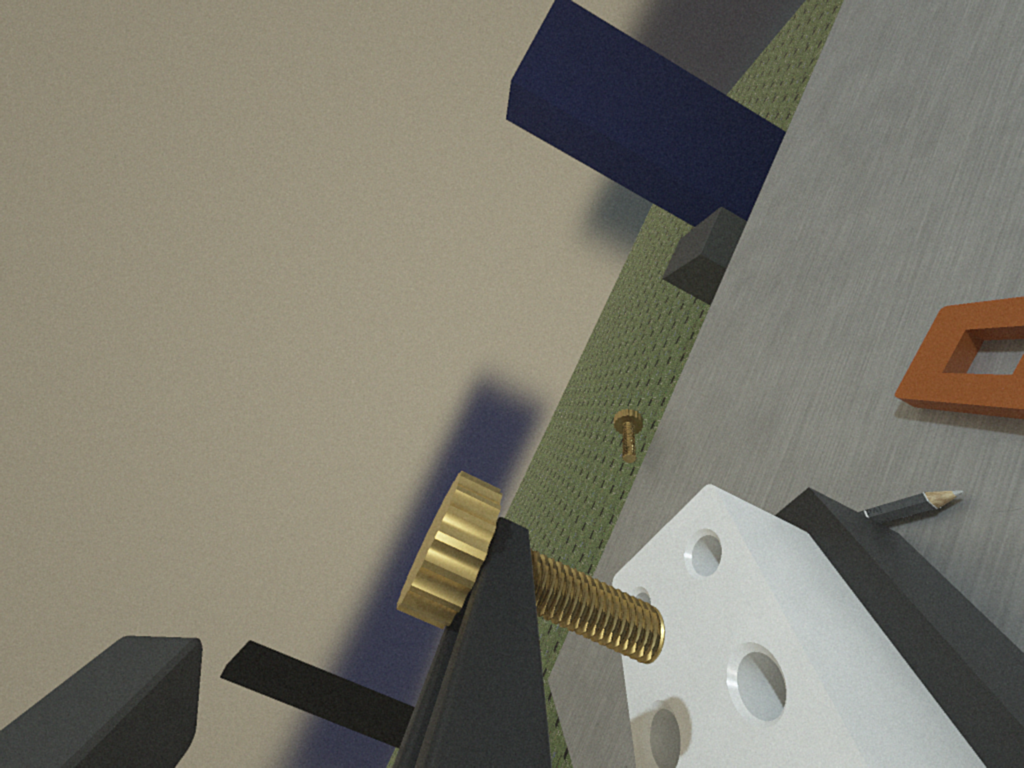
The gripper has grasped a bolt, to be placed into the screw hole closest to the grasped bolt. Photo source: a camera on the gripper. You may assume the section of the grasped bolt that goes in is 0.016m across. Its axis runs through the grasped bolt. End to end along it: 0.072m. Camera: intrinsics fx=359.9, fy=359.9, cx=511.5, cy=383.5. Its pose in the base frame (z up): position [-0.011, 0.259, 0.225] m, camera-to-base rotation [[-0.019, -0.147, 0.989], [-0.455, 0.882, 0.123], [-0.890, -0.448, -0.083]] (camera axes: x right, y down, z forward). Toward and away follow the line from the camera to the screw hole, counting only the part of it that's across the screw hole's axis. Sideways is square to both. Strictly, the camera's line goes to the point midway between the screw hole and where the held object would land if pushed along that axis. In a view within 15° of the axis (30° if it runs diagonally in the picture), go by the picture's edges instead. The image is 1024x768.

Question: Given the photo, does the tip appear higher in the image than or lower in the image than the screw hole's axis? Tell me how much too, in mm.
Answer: Higher, 0.1 mm
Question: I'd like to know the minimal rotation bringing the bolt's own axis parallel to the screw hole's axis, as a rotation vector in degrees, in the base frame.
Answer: [0, 0, 0]
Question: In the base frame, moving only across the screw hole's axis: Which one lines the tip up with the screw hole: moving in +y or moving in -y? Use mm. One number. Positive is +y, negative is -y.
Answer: 0.1
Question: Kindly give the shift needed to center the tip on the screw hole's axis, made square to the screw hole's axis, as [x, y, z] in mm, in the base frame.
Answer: [0.0, 0.1, 0.0]
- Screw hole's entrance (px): (754, 682)
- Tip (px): (649, 634)
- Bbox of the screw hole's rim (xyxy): [731, 649, 780, 718]
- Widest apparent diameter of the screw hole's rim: 71 px
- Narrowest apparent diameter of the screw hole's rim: 46 px
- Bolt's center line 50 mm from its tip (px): (500, 565)
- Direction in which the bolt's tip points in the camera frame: [0.89, 0.45, 0.08]
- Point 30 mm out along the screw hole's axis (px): (671, 644)
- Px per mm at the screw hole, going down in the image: 3.8
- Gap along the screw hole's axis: 38.0 mm
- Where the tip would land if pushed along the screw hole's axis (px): (754, 682)
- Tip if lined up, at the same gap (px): (648, 634)
